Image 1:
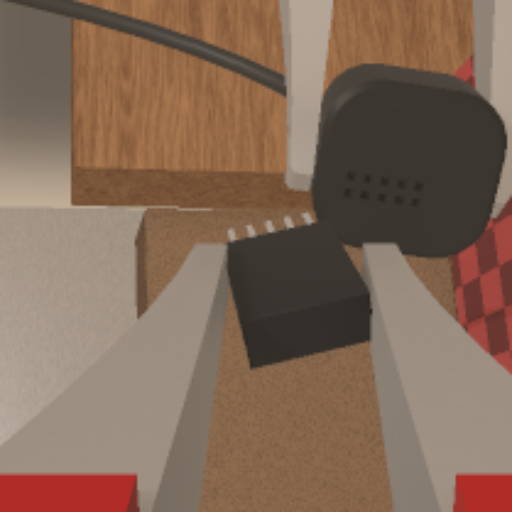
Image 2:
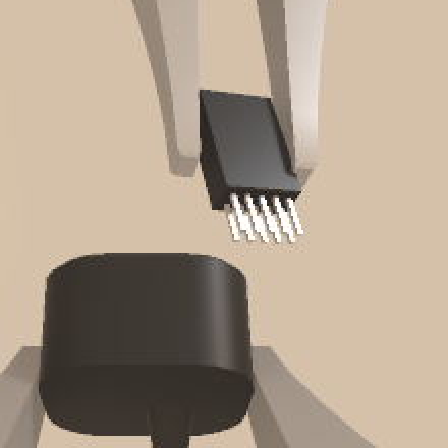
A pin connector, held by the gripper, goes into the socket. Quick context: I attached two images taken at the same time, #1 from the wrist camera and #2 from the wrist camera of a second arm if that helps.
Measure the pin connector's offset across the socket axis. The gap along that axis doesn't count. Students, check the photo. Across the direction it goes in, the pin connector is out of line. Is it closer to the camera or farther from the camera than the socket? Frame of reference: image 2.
Farther

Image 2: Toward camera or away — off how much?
6 mm away from the camera.

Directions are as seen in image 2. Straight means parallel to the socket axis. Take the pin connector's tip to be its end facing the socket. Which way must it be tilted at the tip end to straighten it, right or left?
left

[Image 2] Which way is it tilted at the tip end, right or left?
right

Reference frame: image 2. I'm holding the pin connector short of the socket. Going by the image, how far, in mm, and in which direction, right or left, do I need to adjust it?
16 mm, left

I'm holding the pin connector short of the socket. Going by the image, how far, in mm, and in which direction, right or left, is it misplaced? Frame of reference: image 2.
16 mm, right

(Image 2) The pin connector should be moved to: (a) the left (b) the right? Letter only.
a
